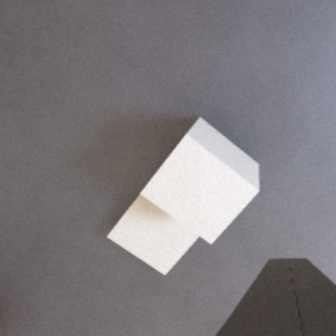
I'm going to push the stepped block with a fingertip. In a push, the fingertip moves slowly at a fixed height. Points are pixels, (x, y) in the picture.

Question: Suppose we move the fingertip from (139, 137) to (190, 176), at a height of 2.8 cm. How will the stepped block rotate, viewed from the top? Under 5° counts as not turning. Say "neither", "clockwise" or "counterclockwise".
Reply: clockwise

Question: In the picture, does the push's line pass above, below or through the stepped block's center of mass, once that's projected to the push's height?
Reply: Above it
